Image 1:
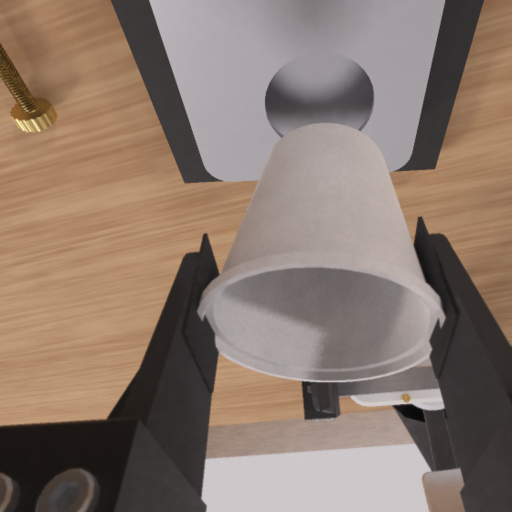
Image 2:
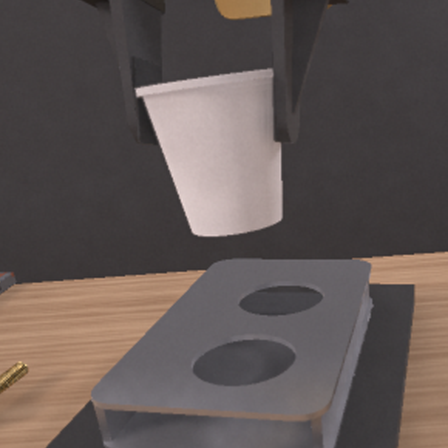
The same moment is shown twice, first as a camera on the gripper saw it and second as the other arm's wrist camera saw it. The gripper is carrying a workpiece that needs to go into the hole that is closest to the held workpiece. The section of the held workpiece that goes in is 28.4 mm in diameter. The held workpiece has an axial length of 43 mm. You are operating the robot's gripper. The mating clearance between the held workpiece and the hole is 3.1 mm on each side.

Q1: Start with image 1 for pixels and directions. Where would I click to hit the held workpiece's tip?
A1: (325, 175)
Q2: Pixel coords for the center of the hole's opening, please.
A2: (319, 106)
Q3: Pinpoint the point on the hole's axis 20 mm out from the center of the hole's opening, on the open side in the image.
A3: (322, 148)
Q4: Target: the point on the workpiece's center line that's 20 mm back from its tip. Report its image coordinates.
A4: (322, 239)
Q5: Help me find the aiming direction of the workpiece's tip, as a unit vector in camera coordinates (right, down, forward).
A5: [0.06, -0.81, 0.59]
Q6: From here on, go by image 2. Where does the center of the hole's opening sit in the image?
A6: (243, 358)
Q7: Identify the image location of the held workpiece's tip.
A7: (237, 223)
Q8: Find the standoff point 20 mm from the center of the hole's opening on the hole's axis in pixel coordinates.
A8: (236, 302)
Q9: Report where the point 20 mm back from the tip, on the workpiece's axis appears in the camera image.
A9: (225, 158)
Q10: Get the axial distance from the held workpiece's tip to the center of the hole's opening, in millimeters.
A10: 42.3
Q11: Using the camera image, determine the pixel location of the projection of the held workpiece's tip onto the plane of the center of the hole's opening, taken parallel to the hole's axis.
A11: (252, 342)
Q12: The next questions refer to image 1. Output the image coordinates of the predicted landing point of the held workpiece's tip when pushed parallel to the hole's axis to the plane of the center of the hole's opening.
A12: (317, 74)
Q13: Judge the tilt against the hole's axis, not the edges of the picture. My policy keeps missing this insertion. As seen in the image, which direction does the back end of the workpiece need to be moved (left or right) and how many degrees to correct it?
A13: Right, 4 degrees
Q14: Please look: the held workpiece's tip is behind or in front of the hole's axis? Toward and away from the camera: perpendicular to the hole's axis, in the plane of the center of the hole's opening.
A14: in front
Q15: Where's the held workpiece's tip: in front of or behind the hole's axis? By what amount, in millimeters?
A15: 10.7 mm in front
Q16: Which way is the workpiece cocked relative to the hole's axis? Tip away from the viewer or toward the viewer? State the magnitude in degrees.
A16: 3 degrees away
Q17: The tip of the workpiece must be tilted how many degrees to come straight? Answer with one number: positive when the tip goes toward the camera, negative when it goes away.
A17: +3°
